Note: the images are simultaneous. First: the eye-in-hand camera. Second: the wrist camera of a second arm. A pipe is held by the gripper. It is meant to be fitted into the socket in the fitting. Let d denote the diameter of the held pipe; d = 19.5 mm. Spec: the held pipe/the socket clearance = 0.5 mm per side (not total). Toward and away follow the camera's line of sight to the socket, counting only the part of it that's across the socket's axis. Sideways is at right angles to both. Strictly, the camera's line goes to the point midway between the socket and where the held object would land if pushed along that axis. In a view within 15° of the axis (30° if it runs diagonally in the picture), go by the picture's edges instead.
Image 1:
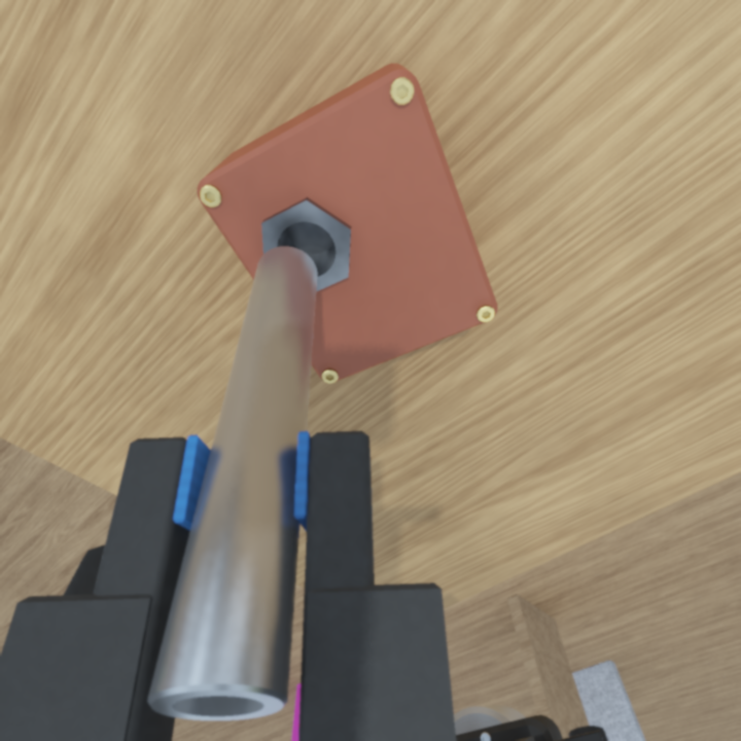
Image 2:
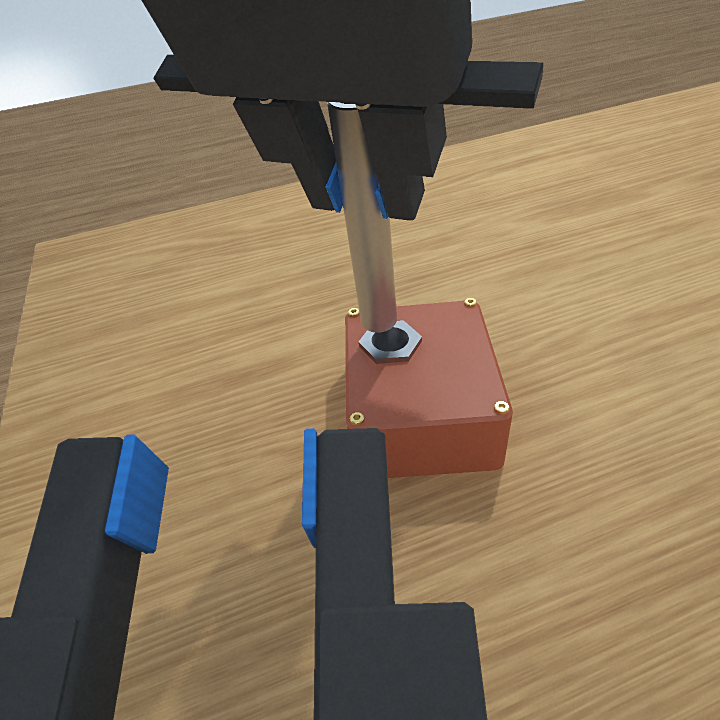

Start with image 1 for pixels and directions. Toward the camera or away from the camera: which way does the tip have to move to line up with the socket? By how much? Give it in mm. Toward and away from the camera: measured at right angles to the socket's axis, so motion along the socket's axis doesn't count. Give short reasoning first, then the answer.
Image 1: tip at (287, 273), socket at (306, 251)
Image 2: tip at (378, 318), socket at (390, 339)
Let g be the gap along the axis, d the offset away from image 1's camera, and s the offset to the right in image 1
s ≈ -3.9 mm
In image 1 it looks 8.6 mm out along the axis: 0.38 g + 0.92 d + 0.03 s = 8.6
In image 2 it looks 11.0 mm out along the axis: 0.75 g - 0.47 d - 0.46 s = 11.0
Solving: g = 14.5 mm, d = 3.5 mm
Final answer: Toward, 3.5 mm
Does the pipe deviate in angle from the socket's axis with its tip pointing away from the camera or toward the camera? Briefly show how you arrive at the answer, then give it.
If it were straight, the pipe would be seen about 26° from end-on
It's seen about 32° from end-on
Its tail end leans 32 - 26 = 6° away from the camera, so its tip points toward the camera
Final answer: Toward
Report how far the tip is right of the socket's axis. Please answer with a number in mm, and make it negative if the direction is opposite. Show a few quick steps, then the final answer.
Tip at (287, 273), socket at (306, 251)
Gap along the axis ≈ 14.4 mm
Pushed straight in, it lands at (293, 256)
Its miss has a component of 11.4 px left
Scale that way ≈ 2.92 px/mm
Offset = 11.4 / 2.92 = 3.9 mm
Final answer: -3.9
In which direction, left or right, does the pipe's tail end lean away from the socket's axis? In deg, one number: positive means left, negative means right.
-4
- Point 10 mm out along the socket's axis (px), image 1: (303, 262)
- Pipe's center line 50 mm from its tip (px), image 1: (270, 381)
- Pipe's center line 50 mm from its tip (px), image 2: (370, 243)
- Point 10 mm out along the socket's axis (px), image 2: (389, 324)
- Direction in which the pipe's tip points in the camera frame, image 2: [0.11, 0.63, 0.77]
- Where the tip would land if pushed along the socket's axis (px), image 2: (380, 339)
